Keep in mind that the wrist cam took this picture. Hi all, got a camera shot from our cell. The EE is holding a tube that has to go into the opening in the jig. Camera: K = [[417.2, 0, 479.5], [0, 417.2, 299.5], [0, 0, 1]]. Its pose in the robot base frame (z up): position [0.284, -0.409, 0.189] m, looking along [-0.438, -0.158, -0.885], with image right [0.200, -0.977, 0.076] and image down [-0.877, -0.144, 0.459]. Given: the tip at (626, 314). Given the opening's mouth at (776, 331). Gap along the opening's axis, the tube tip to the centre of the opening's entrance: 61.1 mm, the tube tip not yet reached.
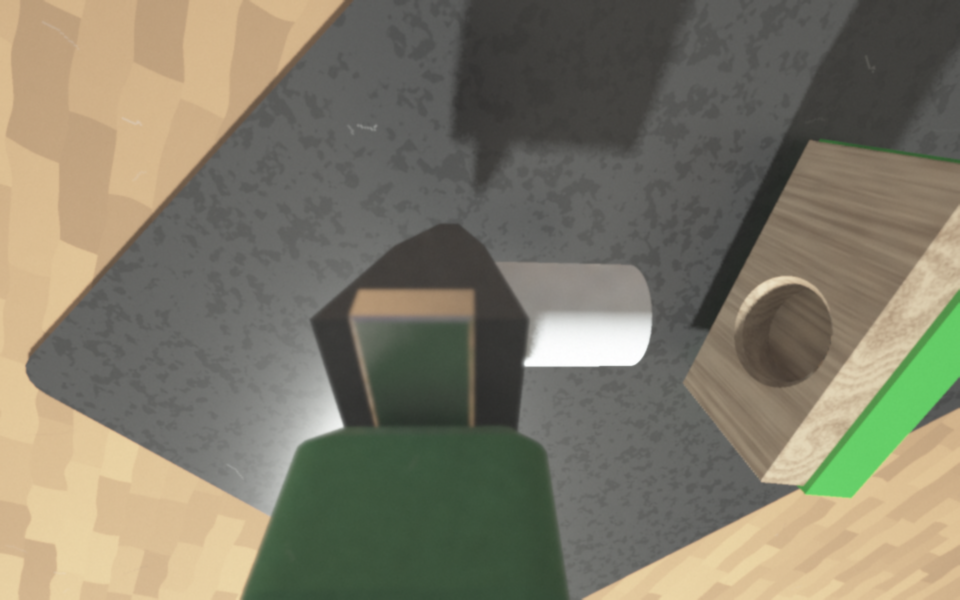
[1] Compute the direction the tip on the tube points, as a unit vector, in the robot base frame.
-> [0.14, -0.99, -0.01]
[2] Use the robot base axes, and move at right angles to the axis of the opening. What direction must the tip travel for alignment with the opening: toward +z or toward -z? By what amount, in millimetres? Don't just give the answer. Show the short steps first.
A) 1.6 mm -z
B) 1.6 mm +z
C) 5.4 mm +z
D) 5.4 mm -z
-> Move toward the bottom of the picture ≈ -2.1 mm, along [-0.91, 0.00, 0.42]
Move further from the camera ≈ 5.0 mm, along [-0.42, 0.00, -0.91]
z: -2.1 × 0.42 + 5.0 × -0.91 = -5.4 mm
So: D
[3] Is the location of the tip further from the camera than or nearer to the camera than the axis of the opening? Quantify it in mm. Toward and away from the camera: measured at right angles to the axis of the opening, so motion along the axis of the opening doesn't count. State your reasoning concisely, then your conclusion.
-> Tip at (626, 314), opening at (776, 331)
Gap along the axis ≈ 61.1 mm
Pushed straight in, it lands at (788, 339)
Its miss has a component of 12.5 px nearer to the camera
Scale that way ≈ 2.49 px/mm
Offset = 12.5 / 2.49 = 5.0 mm
So: nearer, 5.0 mm
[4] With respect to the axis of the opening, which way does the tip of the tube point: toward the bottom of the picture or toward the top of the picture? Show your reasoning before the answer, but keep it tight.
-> Tip at (626, 314)
30 mm back along its center line: (535, 313)
If it were straight, that would be at (538, 301)
The difference has a component of 12.5 px toward the bottom of the picture
At about 3.17 px/mm, that's 12.5 / 3.17 = 3.9 mm
Its back end leans asin(3.9 / 30) = 7° that way, so its tip points toward the top of the picture
So: up
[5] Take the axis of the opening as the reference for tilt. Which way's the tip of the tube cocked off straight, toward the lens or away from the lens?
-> Toward
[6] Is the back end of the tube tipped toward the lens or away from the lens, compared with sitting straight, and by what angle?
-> Away from the lens, 3°
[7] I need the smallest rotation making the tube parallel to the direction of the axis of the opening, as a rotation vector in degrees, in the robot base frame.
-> [0, 0, -8]
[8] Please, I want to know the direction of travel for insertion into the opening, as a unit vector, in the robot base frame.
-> [0.00, -1.00, 0.00]
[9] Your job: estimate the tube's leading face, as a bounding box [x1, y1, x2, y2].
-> [606, 265, 651, 364]
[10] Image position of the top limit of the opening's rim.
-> (785, 281)
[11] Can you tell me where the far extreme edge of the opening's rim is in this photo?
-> (738, 325)
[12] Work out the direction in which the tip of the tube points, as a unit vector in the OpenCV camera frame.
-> [0.99, 0.01, 0.10]
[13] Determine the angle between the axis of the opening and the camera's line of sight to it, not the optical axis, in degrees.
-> 45°
